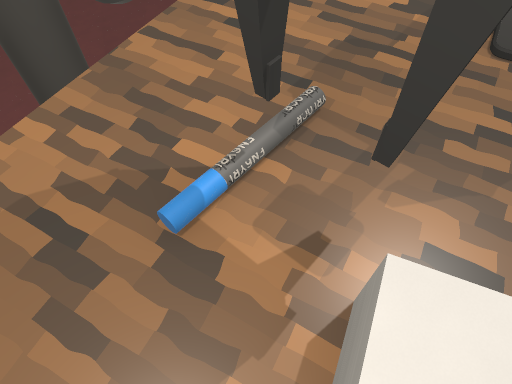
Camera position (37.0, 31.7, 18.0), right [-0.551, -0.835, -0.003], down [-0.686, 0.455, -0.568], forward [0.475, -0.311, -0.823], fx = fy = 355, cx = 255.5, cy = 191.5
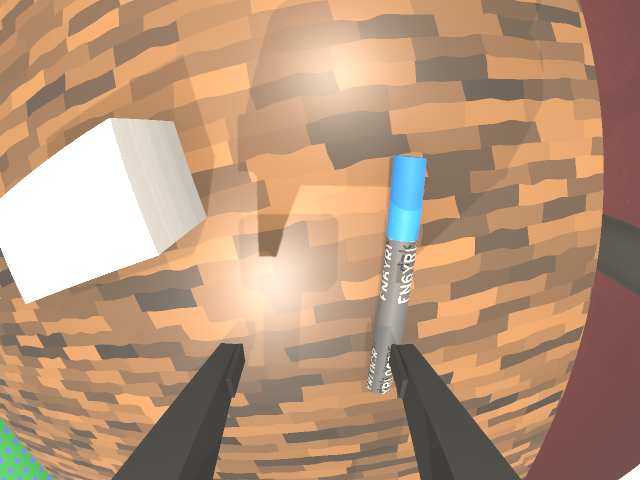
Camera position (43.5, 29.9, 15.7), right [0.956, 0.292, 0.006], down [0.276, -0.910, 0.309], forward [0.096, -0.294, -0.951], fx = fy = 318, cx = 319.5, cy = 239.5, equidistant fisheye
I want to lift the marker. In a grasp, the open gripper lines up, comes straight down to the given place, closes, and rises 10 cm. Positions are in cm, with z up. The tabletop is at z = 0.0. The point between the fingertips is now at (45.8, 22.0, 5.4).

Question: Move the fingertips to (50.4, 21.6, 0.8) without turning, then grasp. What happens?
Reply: It's held firmly, and lifts cleanly.

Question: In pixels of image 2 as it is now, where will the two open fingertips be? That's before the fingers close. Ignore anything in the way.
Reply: (339, 326) and (440, 322)

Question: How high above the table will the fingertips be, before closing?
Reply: 0.8 cm

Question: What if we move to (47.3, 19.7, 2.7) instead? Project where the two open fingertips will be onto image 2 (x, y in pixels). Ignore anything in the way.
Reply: (274, 360) and (389, 359)

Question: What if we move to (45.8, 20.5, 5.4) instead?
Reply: (238, 377) and (375, 378)

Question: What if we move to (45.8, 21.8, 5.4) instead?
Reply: (243, 354) and (388, 355)

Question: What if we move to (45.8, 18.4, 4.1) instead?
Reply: (237, 388) and (356, 391)

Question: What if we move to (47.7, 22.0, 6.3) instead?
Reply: (285, 378) and (434, 373)
